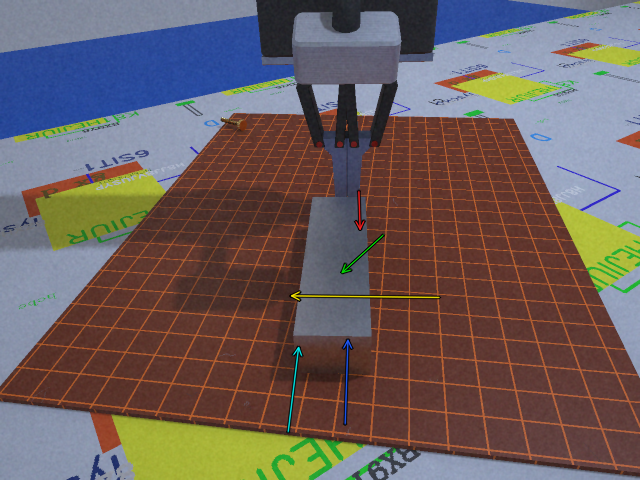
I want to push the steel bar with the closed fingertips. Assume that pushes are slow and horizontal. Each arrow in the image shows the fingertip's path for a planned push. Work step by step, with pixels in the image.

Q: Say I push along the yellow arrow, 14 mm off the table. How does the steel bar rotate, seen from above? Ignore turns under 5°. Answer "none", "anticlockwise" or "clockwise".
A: Center of mass: (336, 270)
Path: (439, 297) to (291, 295)
Looking along the push, its line passes 25 mm left of the center of mass.
Pushing on the left turns it clockwise.
Answer: clockwise
